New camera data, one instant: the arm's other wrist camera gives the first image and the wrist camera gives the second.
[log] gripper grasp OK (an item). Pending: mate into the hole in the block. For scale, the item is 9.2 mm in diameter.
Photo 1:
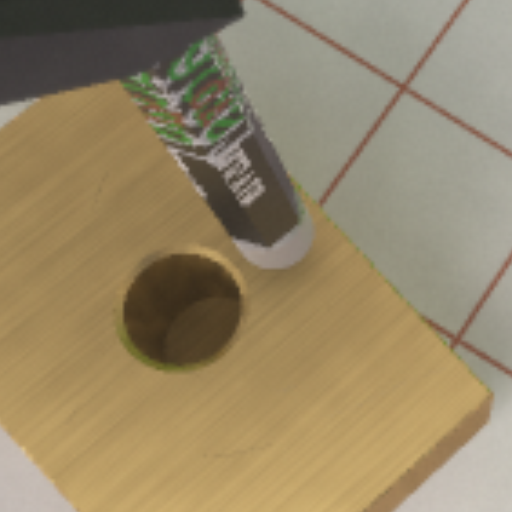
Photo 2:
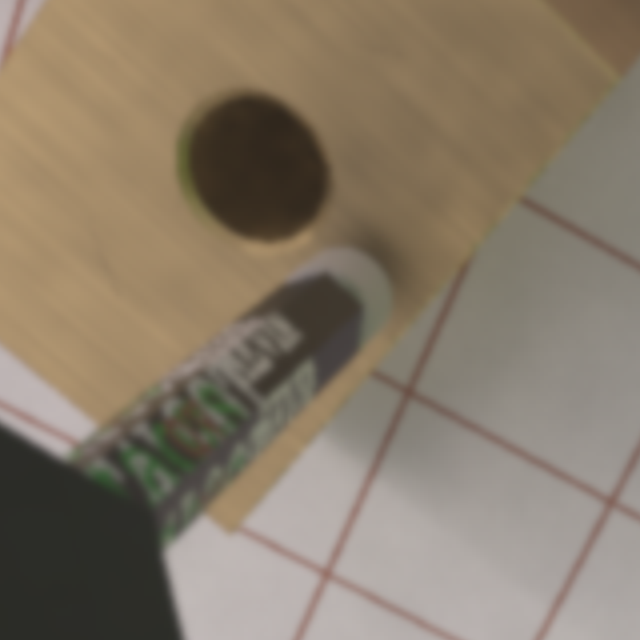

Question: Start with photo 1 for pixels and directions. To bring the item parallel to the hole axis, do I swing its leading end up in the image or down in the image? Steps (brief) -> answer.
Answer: Leading end at (276, 234)
50 mm back along its center line: (194, 98)
If it were straight, that would be at (223, 120)
The difference has a component of 20.5 px up in the image
At about 10.24 px/mm, that's 20.5 / 10.24 = 2.0 mm
Its rear end leans asin(2.0 / 50) = 2° that way, so its leading end points down in the image
Final answer: Up

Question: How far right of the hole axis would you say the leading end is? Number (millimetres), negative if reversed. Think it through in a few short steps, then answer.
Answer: Leading end at (276, 234), hole at (181, 307)
Gap along the axis ≈ 3.3 mm
Pushed straight in, it lands at (279, 240)
Its miss has a component of 91.3 px right
Scale that way ≈ 8.44 px/mm
Offset = 91.3 / 8.44 = 10.8 mm
Final answer: 10.8

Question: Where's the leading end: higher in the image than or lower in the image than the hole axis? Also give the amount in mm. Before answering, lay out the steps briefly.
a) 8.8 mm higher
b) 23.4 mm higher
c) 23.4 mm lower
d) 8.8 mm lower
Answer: Leading end at (276, 234), hole at (181, 307)
Gap along the axis ≈ 3.3 mm
Pushed straight in, it lands at (279, 240)
Its miss has a component of 70.7 px up in the image
Scale that way ≈ 8.03 px/mm
Offset = 70.7 / 8.03 = 8.8 mm
Final answer: a
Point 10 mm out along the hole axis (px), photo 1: (168, 292)
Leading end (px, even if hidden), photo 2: (348, 293)
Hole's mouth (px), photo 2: (254, 173)
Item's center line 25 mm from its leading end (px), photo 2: (278, 356)
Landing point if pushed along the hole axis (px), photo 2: (357, 284)

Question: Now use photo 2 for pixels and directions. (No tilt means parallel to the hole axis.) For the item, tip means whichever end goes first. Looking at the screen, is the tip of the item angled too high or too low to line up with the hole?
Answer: Too low

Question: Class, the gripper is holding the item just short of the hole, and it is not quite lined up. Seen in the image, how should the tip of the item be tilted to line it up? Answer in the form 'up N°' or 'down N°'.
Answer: up 3°

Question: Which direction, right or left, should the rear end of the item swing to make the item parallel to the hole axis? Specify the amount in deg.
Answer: 2° left
